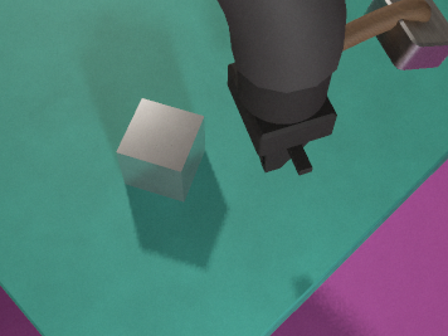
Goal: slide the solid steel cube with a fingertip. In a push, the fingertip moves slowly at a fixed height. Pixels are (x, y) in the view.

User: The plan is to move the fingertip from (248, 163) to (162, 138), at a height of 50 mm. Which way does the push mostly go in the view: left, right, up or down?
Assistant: left

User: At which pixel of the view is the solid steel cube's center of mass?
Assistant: (163, 150)

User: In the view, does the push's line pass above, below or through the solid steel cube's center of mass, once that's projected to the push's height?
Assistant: Through it

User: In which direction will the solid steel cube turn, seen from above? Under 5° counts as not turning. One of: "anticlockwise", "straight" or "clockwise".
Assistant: straight
